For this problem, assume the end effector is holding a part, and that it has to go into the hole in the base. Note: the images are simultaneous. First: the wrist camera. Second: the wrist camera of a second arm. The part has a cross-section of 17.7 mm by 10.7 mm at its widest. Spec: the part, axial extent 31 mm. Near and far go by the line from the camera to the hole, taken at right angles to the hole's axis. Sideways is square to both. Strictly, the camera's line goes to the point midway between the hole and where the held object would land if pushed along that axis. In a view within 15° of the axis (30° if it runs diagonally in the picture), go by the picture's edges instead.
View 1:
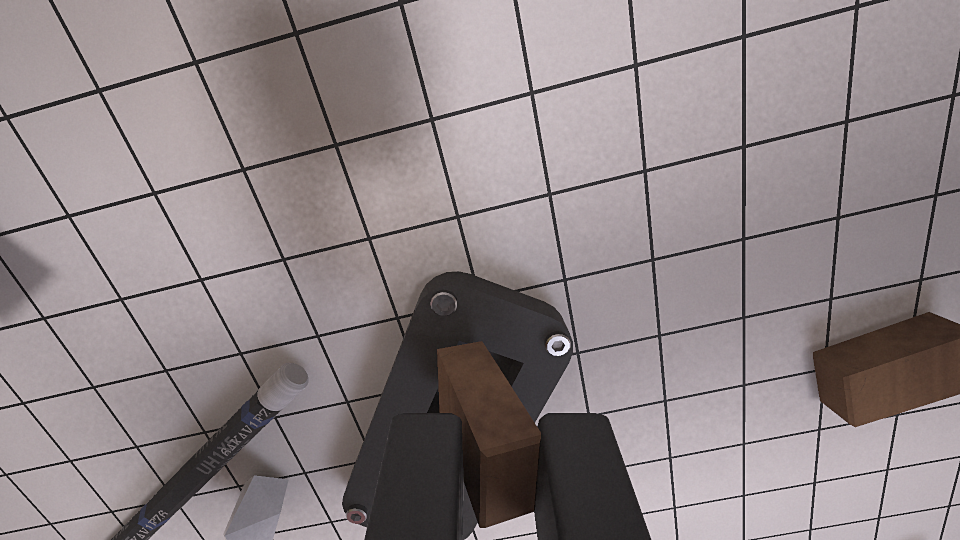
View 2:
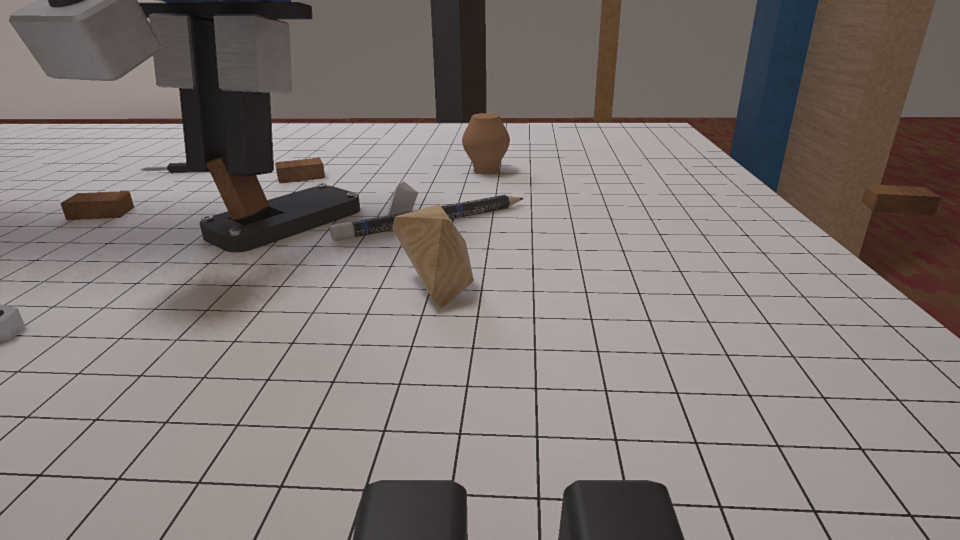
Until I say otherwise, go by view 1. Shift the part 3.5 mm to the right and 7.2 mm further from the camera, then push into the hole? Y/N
No. Swing the part's rear end 18 deg to the left, pivoting on its tip. Turn it 22 deg clockwise, as seen from its rear end. Then make that move, and guide it straight in.
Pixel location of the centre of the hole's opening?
(473, 390)
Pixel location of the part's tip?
(459, 375)
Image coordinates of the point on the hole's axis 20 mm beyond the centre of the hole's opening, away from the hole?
(473, 452)
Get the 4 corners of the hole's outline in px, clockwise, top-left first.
(459, 340), (524, 363), (486, 435), (425, 416)
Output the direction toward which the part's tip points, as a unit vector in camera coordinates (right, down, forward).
[-0.32, -0.35, 0.88]
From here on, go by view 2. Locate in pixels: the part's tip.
(251, 213)
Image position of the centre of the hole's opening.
(256, 215)
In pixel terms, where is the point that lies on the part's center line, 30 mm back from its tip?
(226, 158)
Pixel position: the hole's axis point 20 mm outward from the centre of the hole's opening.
(249, 179)
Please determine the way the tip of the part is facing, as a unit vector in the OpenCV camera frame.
[0.30, 0.90, 0.31]
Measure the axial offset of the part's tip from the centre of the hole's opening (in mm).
3.7 mm
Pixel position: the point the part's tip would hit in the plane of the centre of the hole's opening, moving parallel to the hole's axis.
(253, 220)
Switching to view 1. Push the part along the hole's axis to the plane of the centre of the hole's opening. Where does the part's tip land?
(459, 366)
